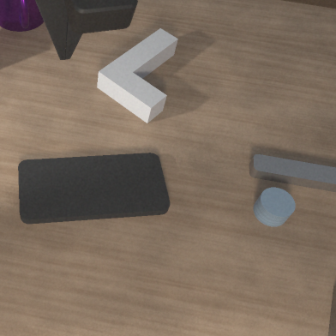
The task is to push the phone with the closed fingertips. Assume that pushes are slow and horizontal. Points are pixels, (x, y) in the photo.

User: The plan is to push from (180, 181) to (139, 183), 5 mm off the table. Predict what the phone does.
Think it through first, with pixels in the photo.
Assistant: In the photo, it goes mostly left.
The center of mass is at (92, 186).
The push's line passes through the center of mass.
Pushing left, through the center of mass, slides it with almost no turn.
Answer: It slides along with almost no turn.
